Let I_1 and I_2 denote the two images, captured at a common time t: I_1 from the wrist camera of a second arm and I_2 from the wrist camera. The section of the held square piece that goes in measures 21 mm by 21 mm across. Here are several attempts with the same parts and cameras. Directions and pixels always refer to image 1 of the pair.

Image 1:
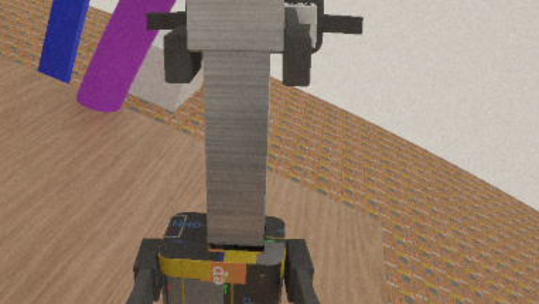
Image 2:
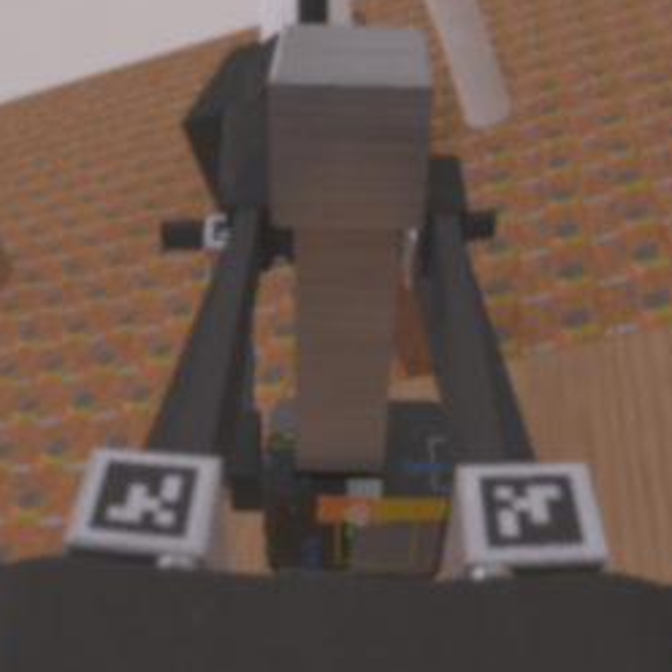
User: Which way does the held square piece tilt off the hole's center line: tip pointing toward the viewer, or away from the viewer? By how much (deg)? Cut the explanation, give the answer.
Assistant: 0.0 deg

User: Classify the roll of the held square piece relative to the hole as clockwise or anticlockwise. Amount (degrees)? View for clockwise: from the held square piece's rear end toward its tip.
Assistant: 0.0 deg
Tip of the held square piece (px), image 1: [237, 230]
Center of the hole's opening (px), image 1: [237, 235]

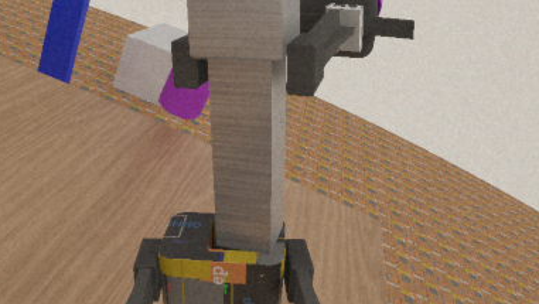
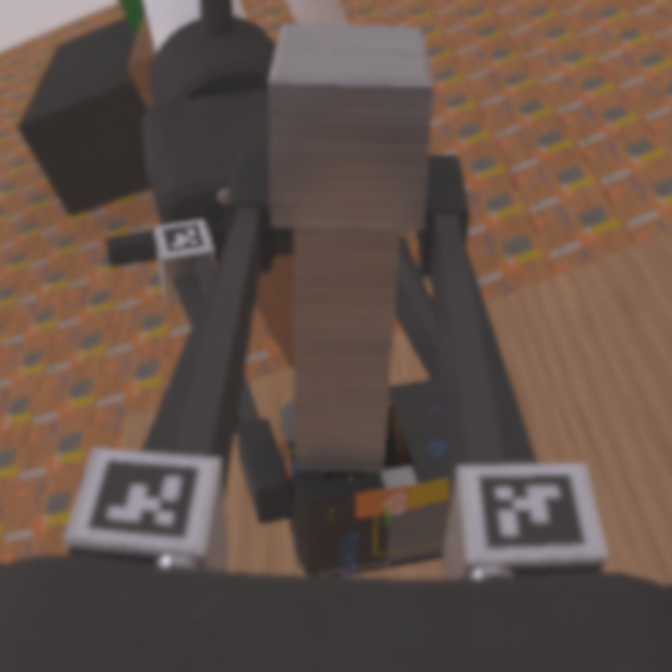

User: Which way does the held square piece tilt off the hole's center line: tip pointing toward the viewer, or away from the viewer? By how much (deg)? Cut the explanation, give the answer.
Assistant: Away, 1.1 deg

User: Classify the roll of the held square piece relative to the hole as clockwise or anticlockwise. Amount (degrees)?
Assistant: Clockwise, 12.7 deg
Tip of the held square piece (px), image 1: [250, 235]
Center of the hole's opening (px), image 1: [237, 235]

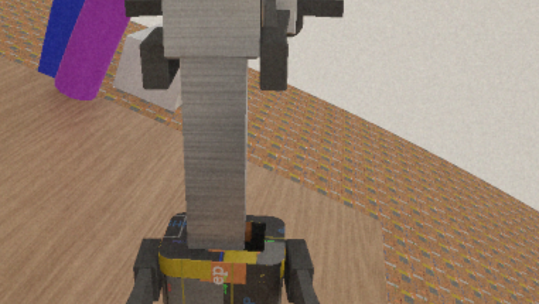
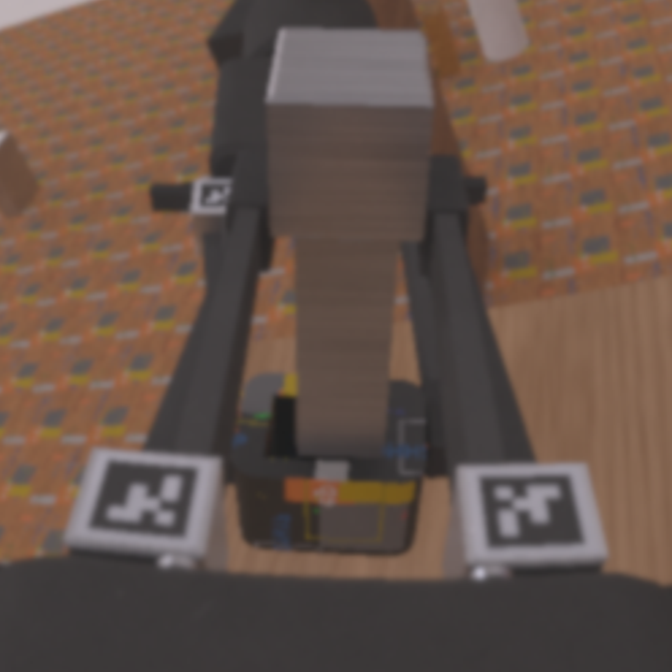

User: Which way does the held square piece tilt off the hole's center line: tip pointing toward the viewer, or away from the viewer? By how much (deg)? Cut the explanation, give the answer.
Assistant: 0.0 deg

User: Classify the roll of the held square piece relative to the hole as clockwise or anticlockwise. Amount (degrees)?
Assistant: Anticlockwise, 1.8 deg
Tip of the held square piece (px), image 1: [218, 234]
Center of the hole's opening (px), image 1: [237, 235]

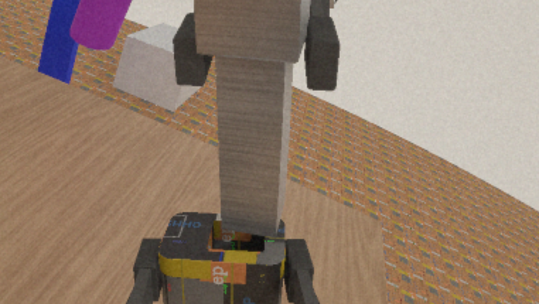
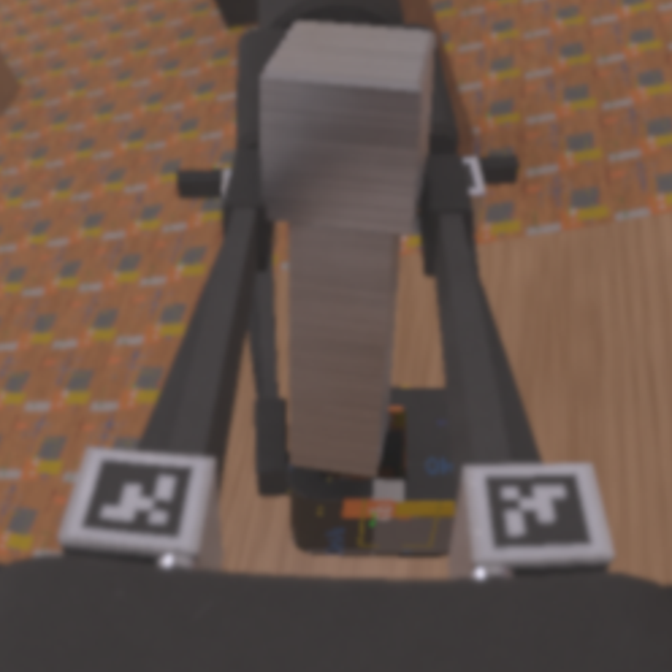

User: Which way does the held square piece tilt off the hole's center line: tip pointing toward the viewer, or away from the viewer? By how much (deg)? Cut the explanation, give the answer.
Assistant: Away, 12.6 deg

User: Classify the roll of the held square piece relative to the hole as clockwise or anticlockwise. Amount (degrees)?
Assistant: Clockwise, 8.7 deg
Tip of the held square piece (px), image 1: [254, 215]
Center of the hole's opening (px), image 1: [237, 235]
